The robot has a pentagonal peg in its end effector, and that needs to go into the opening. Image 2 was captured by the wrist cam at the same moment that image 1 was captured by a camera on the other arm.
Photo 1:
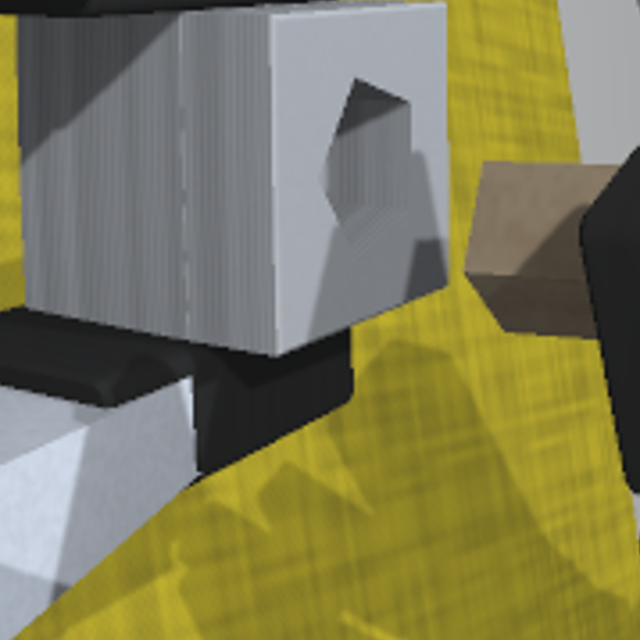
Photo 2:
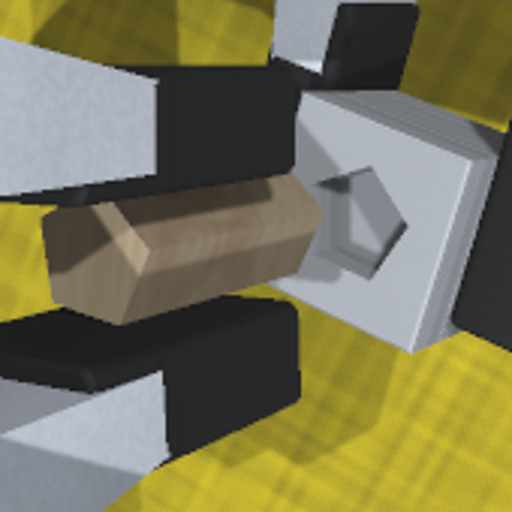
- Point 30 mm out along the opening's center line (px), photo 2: (197, 254)

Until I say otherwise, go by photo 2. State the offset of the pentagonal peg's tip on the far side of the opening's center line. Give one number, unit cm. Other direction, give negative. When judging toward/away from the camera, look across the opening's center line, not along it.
0.37

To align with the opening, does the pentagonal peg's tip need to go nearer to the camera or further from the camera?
Nearer
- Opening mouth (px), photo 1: (371, 166)
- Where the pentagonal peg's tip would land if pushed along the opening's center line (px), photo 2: (323, 208)
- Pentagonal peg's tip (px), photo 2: (272, 218)

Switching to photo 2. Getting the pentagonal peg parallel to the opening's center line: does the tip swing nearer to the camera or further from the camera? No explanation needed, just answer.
Nearer

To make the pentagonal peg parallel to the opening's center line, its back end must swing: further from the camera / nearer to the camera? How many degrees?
2° further
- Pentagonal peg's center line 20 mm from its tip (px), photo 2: (164, 241)
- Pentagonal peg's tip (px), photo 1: (506, 238)
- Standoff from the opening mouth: 1.08 cm
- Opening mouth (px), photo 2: (354, 222)
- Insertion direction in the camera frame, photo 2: [0.41, 0.01, 0.91]

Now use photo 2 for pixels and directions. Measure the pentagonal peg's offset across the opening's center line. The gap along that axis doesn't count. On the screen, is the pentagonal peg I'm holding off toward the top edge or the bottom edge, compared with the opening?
top

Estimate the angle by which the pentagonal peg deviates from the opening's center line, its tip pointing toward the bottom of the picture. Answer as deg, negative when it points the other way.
-1

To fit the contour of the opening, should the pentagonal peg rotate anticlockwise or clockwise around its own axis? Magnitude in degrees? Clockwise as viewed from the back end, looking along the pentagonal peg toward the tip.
10° clockwise

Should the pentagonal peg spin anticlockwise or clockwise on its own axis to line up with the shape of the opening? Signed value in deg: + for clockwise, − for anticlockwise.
10
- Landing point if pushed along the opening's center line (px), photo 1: (372, 224)
